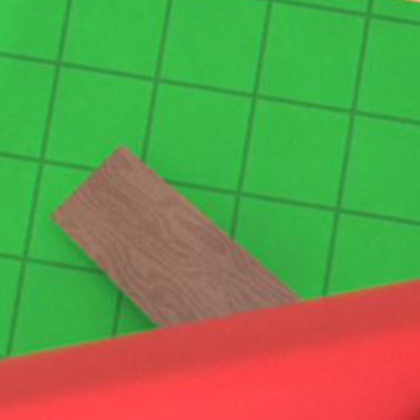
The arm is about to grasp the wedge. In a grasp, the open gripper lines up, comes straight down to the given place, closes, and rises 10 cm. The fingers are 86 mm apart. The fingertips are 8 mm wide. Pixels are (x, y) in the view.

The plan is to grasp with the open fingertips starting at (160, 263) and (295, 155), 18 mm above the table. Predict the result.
A finger hits the wedge on the way in.
